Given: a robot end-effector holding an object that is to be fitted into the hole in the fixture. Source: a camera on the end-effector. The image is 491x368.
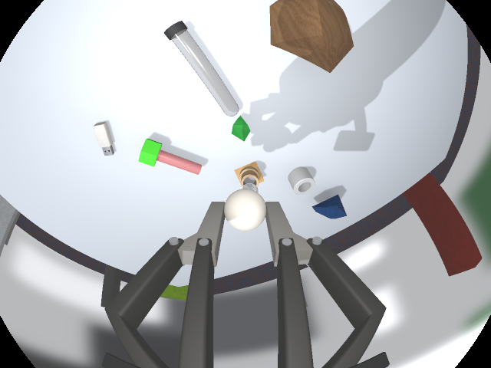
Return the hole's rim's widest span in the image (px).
14 px
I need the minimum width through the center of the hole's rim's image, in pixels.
12 px
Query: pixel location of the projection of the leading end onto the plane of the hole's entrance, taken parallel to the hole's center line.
(248, 173)
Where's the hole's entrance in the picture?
(249, 183)
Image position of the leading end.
(250, 190)
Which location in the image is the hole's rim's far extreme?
(250, 189)
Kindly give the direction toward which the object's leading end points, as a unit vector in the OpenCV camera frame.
[0.13, -0.41, 0.90]
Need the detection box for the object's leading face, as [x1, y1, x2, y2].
[241, 182, 258, 197]
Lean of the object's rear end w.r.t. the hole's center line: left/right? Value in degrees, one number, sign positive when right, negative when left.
-7
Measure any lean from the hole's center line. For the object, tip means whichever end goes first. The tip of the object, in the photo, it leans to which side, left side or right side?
right
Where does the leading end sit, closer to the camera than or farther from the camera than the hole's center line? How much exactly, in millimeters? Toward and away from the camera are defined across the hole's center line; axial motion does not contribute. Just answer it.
closer, 10.8 mm
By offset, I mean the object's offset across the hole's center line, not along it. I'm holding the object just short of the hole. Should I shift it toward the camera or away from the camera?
I should shift it away from the camera.
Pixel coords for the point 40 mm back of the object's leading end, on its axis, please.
(243, 217)
